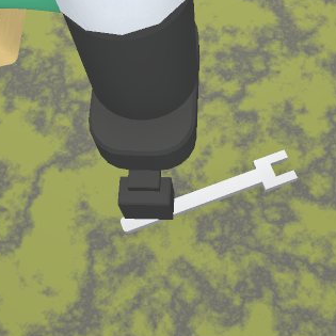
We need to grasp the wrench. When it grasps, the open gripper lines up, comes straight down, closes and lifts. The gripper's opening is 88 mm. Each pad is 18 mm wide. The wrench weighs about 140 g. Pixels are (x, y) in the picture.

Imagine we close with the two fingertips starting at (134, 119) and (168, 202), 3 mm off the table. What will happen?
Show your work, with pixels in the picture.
Way in: a finger hits the wrench at (176, 197).
Answer: A finger hits the wrench on the way in.
